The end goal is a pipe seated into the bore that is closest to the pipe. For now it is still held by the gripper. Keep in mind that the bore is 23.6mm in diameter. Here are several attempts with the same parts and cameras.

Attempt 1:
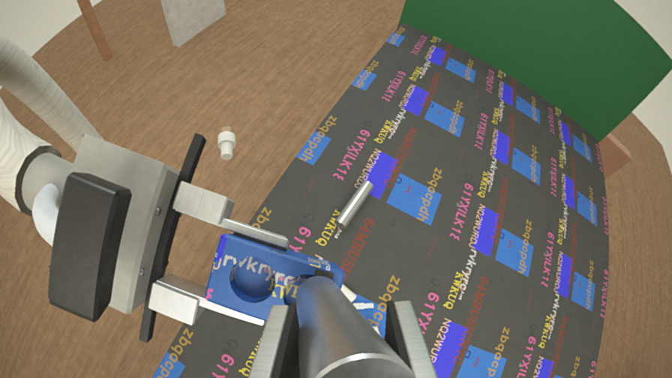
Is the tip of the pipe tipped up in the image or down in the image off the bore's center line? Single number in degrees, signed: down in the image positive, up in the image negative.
0
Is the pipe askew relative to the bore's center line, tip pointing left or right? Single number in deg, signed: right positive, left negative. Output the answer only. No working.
-2
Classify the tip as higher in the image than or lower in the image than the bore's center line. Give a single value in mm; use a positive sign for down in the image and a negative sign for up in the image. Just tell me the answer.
-0.6
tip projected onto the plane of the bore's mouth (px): [318, 296]

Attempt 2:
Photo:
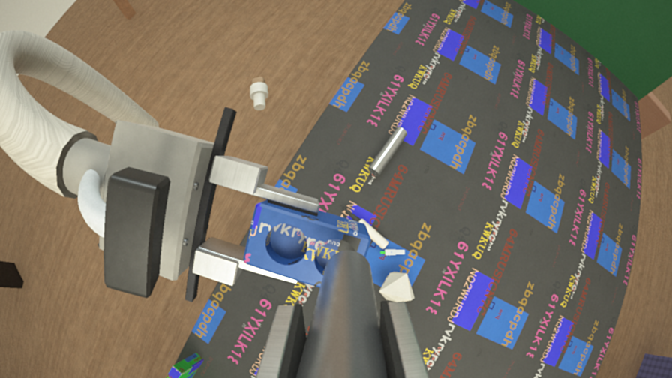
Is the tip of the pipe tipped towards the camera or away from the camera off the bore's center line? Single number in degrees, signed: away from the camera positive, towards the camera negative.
-1
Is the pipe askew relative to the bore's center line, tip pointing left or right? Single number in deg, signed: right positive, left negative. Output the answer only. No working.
2
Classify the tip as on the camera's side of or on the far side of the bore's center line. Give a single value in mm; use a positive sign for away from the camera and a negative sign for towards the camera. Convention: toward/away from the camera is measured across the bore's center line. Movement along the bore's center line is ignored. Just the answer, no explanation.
-0.9
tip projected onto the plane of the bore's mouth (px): [347, 258]
